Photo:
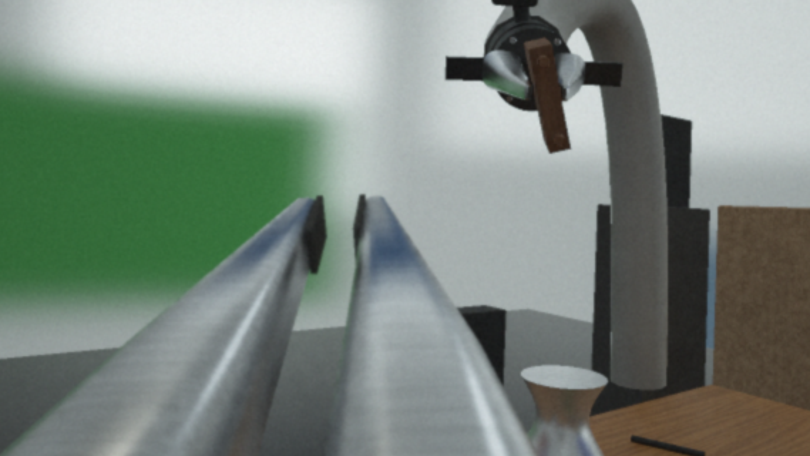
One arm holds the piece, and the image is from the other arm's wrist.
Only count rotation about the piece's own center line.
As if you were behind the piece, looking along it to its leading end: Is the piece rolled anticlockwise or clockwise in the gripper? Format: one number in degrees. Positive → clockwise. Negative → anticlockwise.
15
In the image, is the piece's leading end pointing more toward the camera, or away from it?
Toward
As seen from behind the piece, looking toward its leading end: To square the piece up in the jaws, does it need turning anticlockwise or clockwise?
Anticlockwise
